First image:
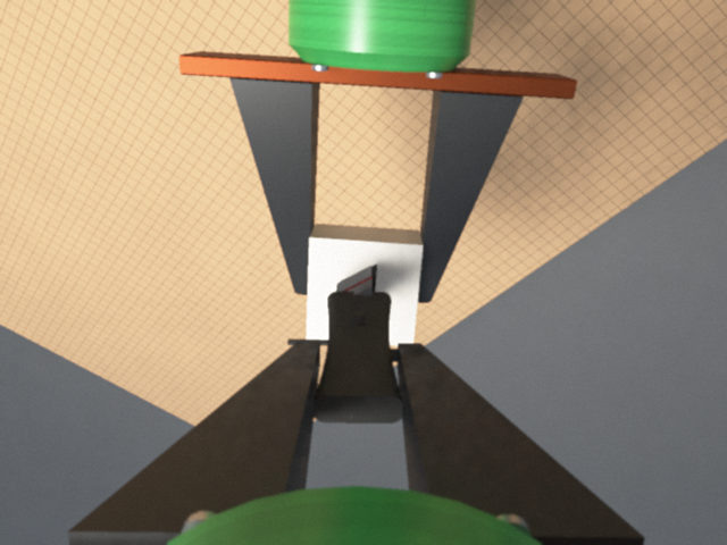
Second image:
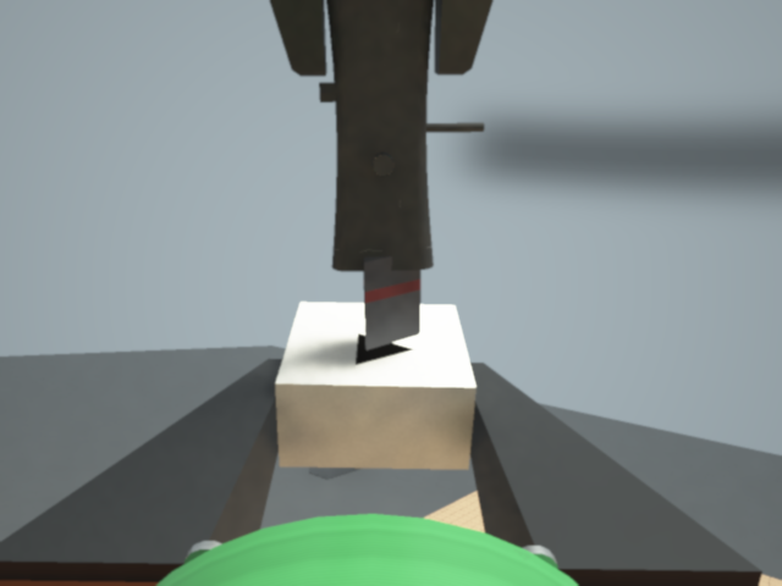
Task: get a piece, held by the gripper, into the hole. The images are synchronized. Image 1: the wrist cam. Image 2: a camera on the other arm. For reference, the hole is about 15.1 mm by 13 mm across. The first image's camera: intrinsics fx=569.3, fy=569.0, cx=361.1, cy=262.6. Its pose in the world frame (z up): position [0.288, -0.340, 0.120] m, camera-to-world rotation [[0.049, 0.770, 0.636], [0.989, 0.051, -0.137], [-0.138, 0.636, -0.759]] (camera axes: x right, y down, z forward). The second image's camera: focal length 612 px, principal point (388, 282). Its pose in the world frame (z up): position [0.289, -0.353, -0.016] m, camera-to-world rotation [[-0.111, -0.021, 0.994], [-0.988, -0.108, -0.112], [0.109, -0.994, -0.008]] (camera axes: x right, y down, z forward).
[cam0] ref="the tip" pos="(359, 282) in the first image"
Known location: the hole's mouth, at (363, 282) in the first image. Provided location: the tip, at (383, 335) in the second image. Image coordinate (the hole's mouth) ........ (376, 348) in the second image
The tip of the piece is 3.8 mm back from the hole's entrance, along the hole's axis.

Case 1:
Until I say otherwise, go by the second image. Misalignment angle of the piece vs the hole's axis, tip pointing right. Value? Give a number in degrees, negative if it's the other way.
2
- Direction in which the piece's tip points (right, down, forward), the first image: [0.00, -0.35, 0.94]
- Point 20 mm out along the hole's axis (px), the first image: (362, 303)
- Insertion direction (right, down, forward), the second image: [-0.03, 0.93, 0.38]
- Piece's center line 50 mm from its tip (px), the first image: (358, 353)
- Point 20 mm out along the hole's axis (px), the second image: (378, 264)
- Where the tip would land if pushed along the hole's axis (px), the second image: (383, 351)
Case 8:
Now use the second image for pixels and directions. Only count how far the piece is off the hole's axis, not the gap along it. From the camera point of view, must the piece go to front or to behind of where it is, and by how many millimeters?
To behind, 1.1 mm
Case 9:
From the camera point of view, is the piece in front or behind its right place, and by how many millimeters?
In front, 1.1 mm
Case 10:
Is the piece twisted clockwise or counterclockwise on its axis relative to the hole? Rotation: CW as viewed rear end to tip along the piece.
Counterclockwise
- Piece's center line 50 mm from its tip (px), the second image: (381, 97)
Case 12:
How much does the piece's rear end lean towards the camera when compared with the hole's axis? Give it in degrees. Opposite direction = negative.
-2
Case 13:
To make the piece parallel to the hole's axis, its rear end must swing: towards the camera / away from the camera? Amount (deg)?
Towards, 2 deg
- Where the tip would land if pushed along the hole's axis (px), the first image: (359, 279)
